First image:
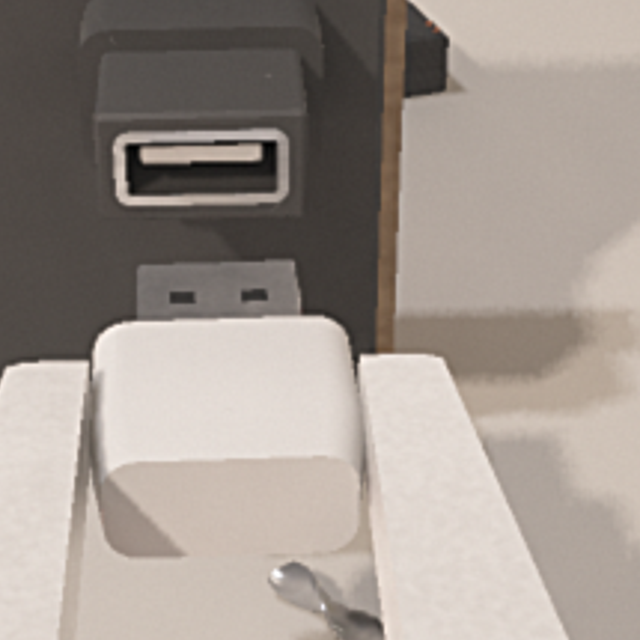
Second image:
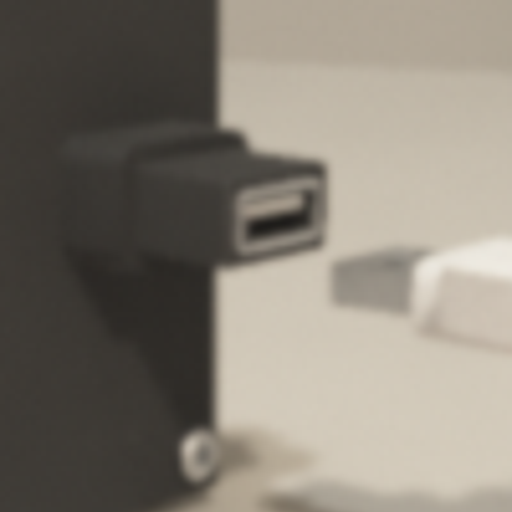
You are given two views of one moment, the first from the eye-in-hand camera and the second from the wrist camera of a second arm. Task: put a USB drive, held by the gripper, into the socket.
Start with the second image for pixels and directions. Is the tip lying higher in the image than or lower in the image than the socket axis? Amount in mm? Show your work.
Tip at (363, 275), socket at (279, 215)
Gap along the axis ≈ 10.7 mm
Pushed straight in, it lands at (284, 260)
Its miss has a component of 44.0 px down in the image
Scale that way ≈ 9.56 px/mm
Offset = 44.0 / 9.56 = 4.6 mm
Answer: lower, 4.6 mm
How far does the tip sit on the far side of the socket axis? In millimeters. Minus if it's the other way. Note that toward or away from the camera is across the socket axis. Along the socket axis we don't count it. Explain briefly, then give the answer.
The second image: tip at (363, 275), socket at (279, 215)
The first image: tip at (216, 287), socket at (201, 168)
Let g be the gap along the axis, d the offset away from the second image's camera, and s the offset downward in the second image
s ≈ 4.6 mm
In the second image it looks 9.7 mm out along the axis: 0.78 g + 0.62 d - 0.01 s = 9.7
In the first image it looks 1.1 mm across the axis (right is positive): 0.98 d - 0.22 s = 1.1
Solving: g = 10.8 mm, d = 2.2 mm
Answer: 2.2
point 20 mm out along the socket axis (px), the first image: (202, 291)
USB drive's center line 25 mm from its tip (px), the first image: (228, 467)
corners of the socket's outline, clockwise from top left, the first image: (123, 142), (278, 138), (278, 193), (126, 196)
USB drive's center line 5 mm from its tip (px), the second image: (402, 280)
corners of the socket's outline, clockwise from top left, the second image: (242, 199), (316, 185), (315, 230), (241, 246)
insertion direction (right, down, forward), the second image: [-0.77, -0.26, 0.59]
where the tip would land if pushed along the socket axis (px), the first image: (215, 222)
